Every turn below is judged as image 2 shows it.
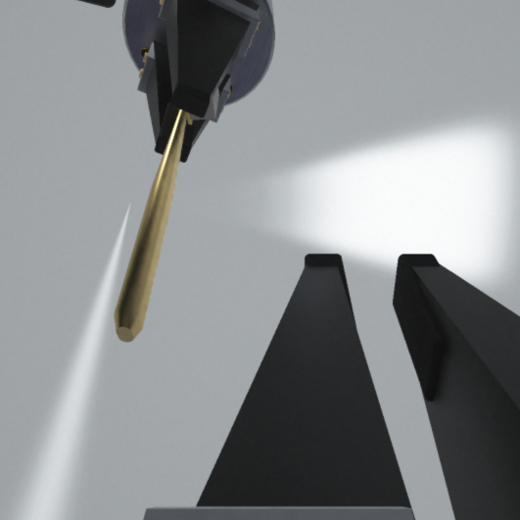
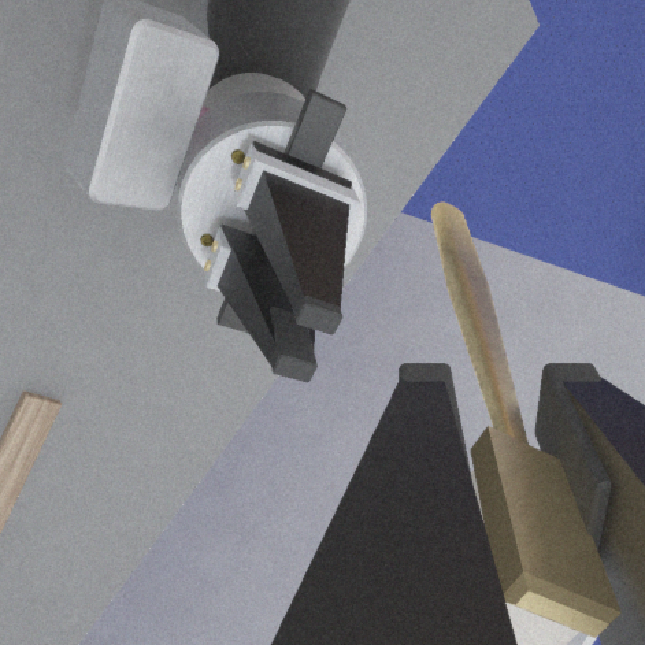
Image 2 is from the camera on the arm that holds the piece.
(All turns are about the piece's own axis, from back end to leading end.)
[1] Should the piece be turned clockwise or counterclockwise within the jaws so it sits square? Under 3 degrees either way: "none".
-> counterclockwise
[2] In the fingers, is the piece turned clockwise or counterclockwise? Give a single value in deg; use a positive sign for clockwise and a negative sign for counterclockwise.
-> 28
